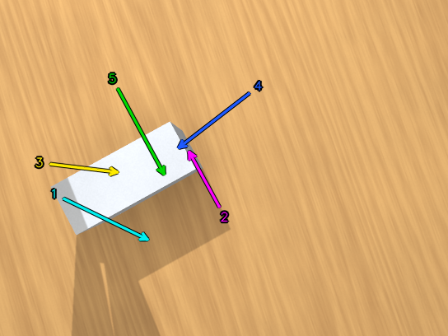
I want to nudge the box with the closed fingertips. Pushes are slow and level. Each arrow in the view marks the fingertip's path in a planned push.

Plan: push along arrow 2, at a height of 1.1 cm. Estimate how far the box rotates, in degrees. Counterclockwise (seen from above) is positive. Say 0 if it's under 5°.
25
